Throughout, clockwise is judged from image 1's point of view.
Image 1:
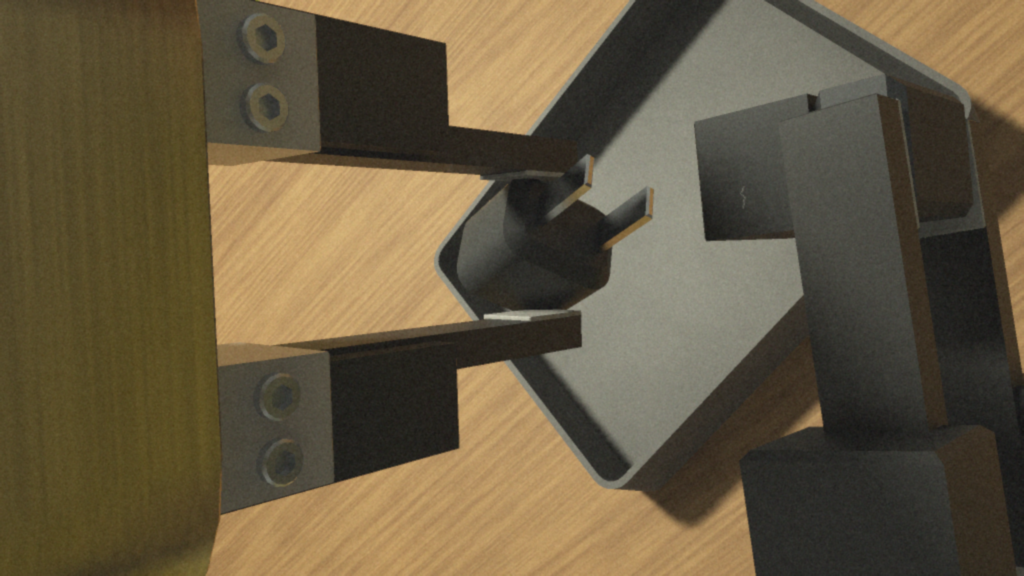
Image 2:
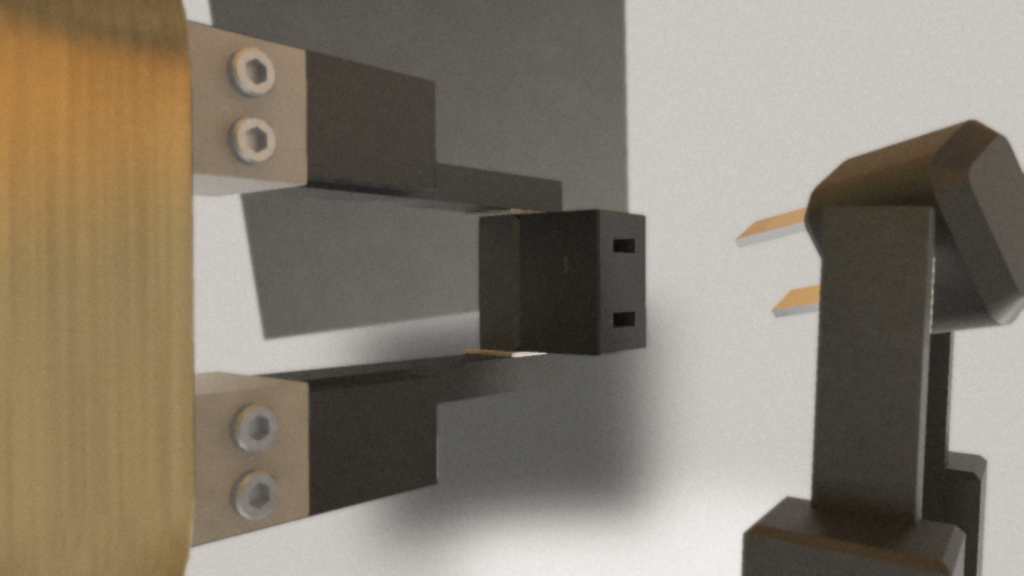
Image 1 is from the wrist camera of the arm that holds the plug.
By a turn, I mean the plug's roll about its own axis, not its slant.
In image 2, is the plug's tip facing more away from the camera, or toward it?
Away
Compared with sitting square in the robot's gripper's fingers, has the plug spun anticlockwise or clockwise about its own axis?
Clockwise
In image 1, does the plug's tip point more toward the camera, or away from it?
Toward
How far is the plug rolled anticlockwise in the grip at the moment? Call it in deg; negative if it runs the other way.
-26
